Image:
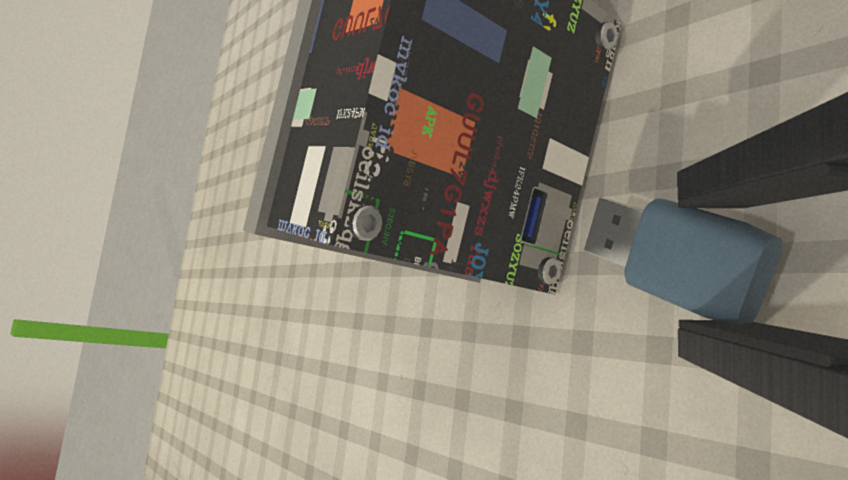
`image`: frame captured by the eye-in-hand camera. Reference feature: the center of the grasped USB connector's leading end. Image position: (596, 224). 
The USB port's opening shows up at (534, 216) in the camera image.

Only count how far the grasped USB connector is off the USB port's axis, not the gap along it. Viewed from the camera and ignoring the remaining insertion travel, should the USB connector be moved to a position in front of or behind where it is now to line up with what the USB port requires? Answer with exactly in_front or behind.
in_front
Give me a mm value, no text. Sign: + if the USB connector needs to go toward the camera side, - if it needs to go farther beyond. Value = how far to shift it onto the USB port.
2.8
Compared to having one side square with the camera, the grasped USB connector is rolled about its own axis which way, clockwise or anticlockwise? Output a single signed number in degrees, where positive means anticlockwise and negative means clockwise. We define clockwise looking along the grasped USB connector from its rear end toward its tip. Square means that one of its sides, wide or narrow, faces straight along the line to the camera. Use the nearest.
9
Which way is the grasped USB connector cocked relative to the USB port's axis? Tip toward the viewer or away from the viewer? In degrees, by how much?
1° toward
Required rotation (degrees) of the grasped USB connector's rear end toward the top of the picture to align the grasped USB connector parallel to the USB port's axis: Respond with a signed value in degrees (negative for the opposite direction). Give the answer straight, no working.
10
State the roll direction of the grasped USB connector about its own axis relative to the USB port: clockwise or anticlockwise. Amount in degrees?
10° anticlockwise
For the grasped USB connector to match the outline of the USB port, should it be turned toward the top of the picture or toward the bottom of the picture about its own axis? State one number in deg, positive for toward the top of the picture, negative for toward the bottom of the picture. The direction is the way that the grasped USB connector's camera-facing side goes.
10
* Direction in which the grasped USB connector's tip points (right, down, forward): [-0.59, -0.32, 0.74]
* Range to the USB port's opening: 14.0 cm
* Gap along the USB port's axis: 15.5 mm
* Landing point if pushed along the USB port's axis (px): (542, 217)
